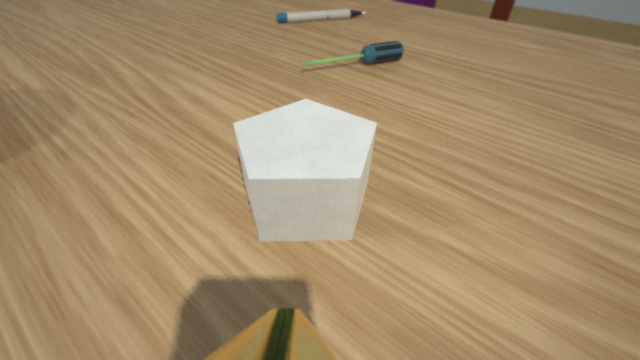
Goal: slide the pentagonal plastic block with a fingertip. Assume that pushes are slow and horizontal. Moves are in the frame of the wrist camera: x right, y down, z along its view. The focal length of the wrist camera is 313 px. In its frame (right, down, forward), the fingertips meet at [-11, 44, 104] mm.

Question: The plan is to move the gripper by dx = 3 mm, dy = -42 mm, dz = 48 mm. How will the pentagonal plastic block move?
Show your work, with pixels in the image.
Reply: The push goes from [286, 313] to [303, 184].
In the image, it goes mostly up.
The center of mass is at [306, 168].
The push's line passes through the center of mass.
Pushing up, through the center of mass, slides it with almost no turn.
Answer: It slides along with almost no turn.

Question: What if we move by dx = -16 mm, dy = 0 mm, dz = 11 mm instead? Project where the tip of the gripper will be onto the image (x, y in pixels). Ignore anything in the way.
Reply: [246, 300]
